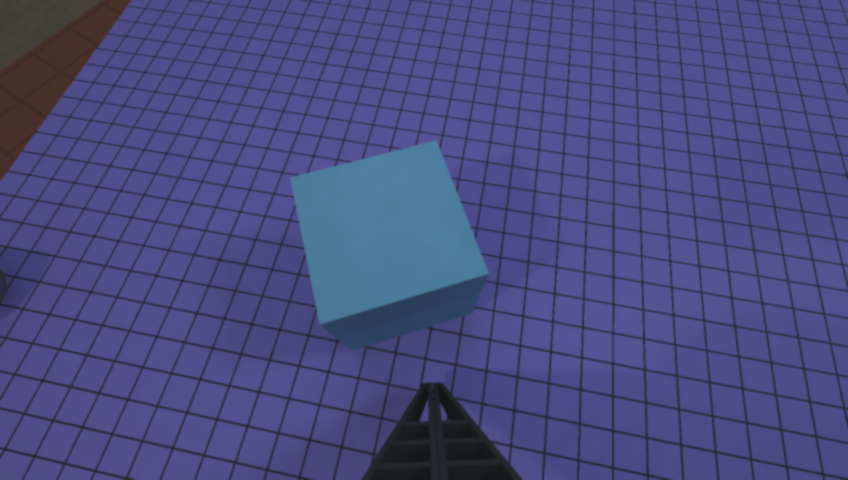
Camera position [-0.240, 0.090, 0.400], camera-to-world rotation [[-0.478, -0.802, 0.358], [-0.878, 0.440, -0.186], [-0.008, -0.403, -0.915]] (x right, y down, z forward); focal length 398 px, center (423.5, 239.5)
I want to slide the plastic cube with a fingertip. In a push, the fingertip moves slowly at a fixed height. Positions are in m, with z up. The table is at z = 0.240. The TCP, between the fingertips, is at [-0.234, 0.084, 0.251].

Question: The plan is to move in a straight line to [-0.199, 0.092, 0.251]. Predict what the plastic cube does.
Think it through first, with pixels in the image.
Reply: The push goes from [432, 390] to [369, 314].
In the image, it goes mostly up.
The center of mass is at [390, 253]. Projected to the push's height, it's at [393, 266].
The push's line passes left of the center of mass.
Pushing up, left of the center of mass, turns it clockwise.
Answer: It slides, and turns clockwise by about 15° (seen from above).
